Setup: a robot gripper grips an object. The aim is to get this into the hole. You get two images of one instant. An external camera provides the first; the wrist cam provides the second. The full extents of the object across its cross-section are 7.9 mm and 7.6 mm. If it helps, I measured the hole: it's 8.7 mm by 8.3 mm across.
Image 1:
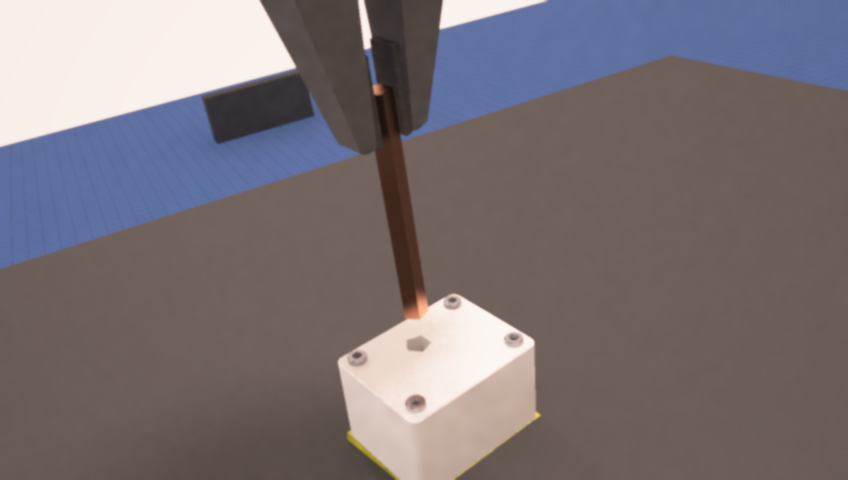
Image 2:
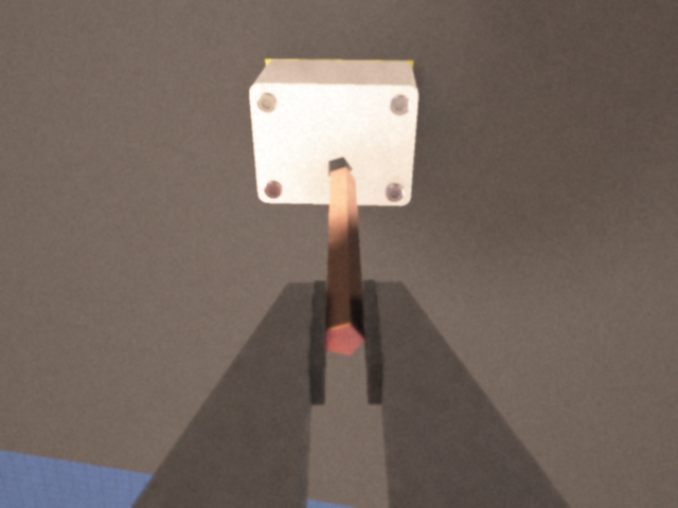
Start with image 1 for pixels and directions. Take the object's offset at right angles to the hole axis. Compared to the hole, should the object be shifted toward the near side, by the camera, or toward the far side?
Toward the far side, 3.4 mm.
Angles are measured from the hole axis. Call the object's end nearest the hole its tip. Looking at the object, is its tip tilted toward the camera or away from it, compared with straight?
away
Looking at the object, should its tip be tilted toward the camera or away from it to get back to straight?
toward
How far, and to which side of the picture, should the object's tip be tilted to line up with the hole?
2.2° to the left
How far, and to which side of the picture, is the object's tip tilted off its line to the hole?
2.2° to the right
